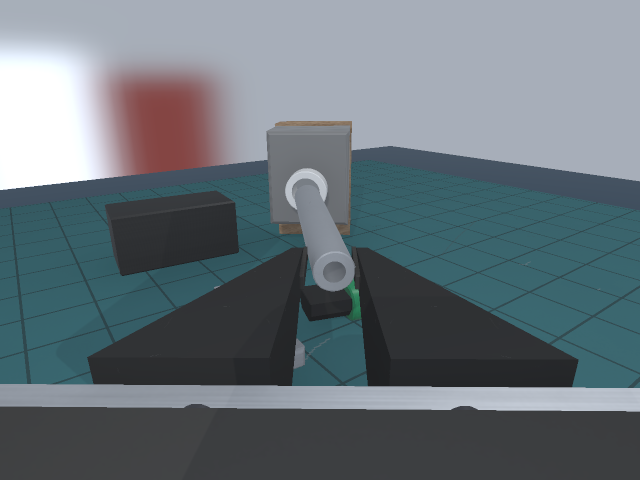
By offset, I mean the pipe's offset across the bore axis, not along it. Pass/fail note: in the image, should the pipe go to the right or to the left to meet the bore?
To the left

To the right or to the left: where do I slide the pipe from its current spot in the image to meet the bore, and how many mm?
To the left, 1.9 mm

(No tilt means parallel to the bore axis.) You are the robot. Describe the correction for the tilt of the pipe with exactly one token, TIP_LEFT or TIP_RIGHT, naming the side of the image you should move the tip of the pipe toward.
TIP_RIGHT
